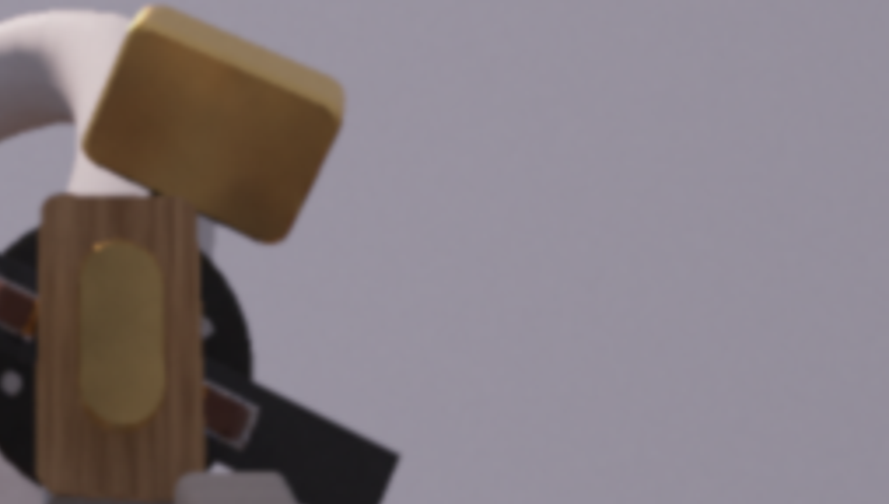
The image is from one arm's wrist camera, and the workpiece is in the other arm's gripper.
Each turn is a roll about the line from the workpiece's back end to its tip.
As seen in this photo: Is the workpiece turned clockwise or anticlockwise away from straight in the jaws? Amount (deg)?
24° anticlockwise
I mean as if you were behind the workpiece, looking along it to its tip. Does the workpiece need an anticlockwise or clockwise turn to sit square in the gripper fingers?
Anticlockwise
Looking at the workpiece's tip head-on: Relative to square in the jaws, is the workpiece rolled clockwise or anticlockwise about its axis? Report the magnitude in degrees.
24° anticlockwise
